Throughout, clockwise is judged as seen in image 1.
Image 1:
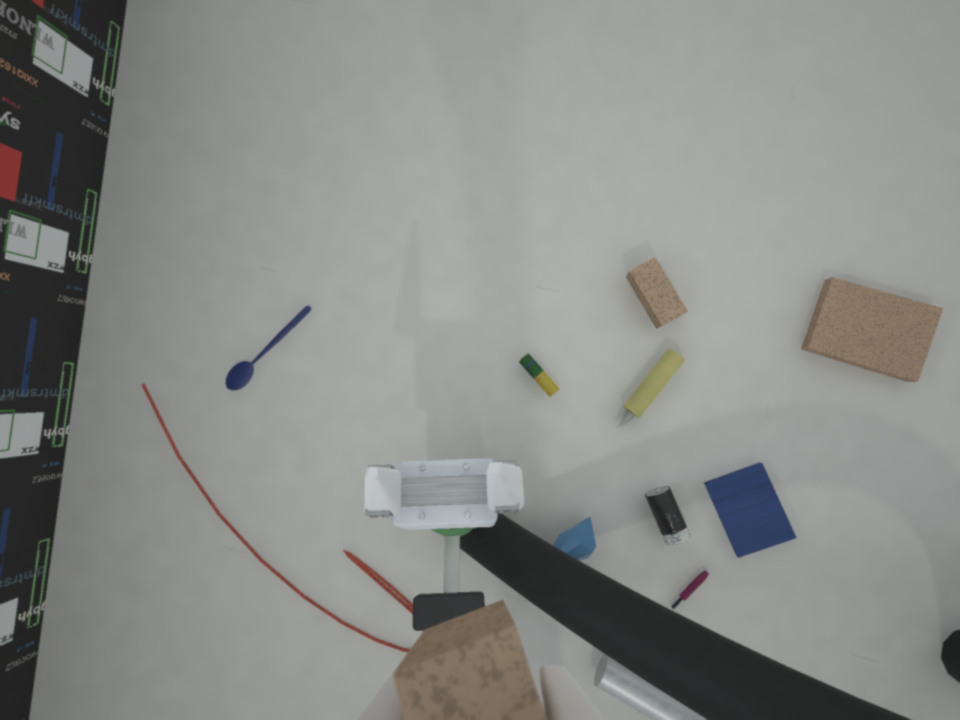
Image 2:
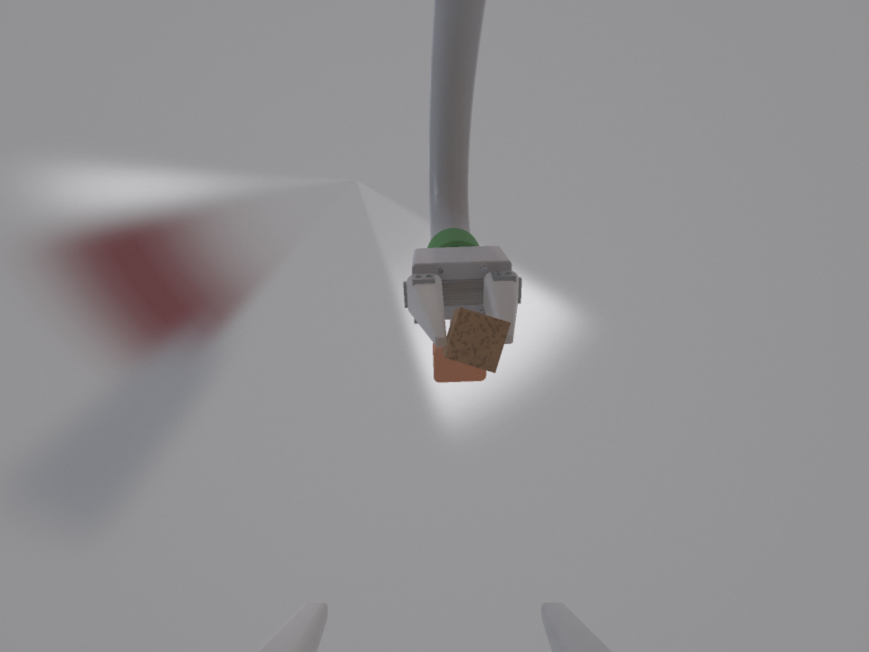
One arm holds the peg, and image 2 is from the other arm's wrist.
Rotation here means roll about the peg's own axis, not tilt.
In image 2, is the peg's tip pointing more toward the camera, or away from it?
toward
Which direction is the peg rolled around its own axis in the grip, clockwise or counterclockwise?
counterclockwise
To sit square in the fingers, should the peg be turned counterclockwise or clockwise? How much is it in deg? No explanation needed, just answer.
clockwise, 19°
